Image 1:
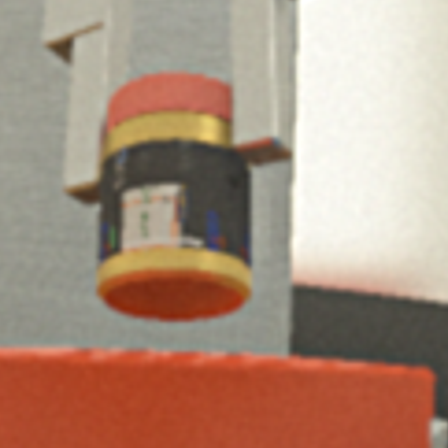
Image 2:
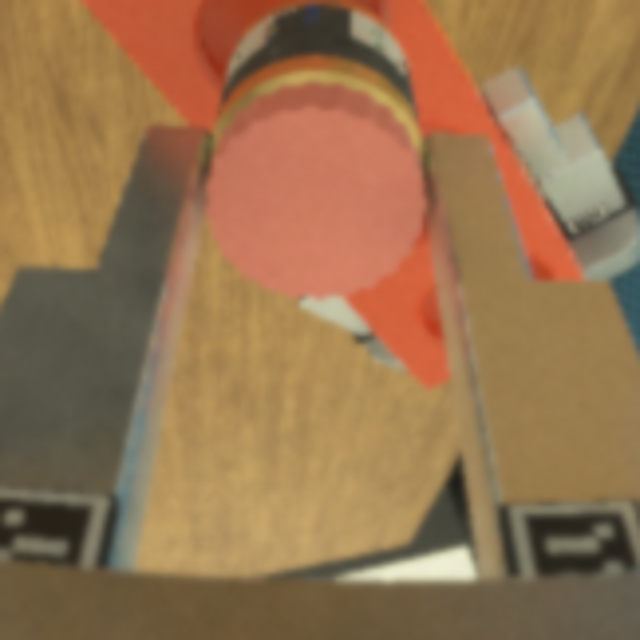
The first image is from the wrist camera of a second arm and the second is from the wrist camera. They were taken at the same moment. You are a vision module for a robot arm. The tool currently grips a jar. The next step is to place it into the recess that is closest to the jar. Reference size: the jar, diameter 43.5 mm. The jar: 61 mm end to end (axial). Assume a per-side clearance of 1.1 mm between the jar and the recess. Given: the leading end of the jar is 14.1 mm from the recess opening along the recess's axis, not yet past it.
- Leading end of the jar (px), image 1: (173,301)
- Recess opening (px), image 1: (165,351)
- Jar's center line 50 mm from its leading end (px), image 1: (176,140)
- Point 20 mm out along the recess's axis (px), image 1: (168,281)
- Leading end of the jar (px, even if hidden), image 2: (319,80)
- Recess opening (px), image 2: (292,34)
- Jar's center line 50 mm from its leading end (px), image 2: (316,179)
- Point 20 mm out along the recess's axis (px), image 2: (302,80)
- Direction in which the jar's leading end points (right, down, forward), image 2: [-0.03, -0.45, 0.89]
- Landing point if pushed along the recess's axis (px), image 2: (311,48)
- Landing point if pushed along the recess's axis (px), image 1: (172,352)

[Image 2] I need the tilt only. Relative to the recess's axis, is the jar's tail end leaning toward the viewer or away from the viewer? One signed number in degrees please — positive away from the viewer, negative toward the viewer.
-14.1

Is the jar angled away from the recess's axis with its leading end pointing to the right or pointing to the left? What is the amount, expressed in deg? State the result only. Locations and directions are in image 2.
Right, 6.0°

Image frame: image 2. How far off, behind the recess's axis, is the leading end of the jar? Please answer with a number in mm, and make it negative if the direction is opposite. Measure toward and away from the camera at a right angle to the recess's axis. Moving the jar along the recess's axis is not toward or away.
5.4

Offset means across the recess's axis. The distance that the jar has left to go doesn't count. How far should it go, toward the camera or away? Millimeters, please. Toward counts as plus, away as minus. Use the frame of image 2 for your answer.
+5.4 mm

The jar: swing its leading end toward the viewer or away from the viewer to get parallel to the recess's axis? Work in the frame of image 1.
Away

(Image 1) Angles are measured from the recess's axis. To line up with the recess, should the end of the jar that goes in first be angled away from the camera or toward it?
away
